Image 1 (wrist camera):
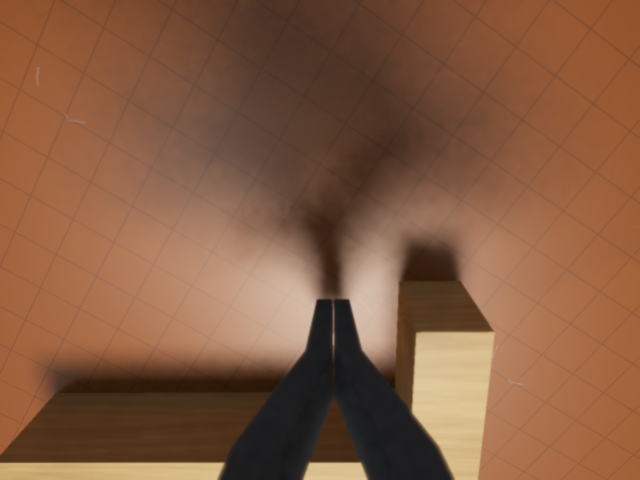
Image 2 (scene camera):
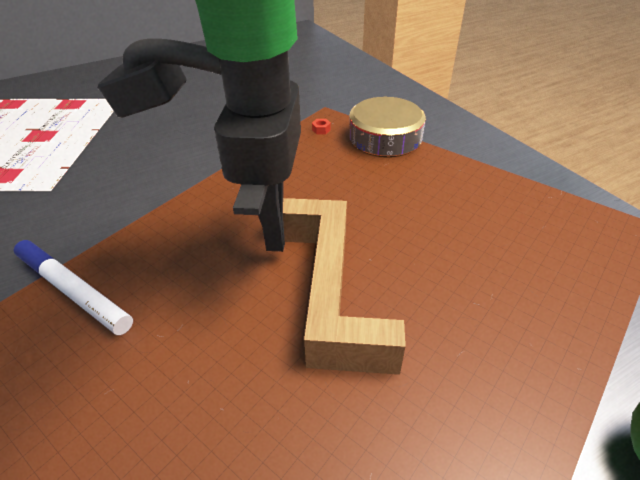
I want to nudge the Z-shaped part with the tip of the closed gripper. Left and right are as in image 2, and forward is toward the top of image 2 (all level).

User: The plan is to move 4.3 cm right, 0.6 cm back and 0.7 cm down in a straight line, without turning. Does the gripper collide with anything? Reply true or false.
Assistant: true
